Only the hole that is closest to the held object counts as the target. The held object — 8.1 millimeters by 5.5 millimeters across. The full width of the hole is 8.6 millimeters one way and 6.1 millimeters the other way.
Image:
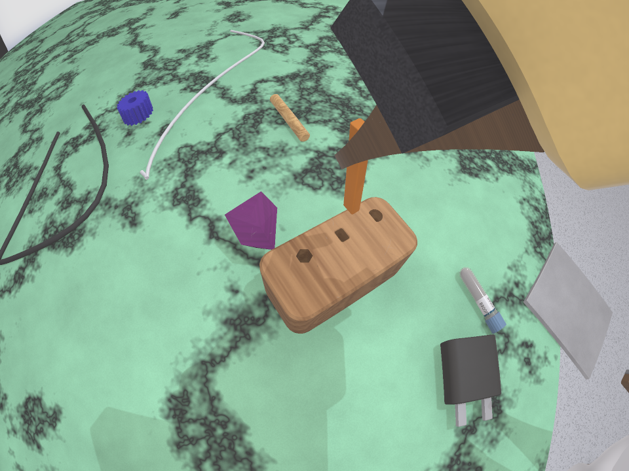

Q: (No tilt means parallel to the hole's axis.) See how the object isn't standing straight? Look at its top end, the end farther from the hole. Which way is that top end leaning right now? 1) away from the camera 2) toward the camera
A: 2
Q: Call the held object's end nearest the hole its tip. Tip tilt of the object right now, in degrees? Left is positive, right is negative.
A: -5°
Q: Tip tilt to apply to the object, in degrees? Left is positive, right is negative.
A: +5°
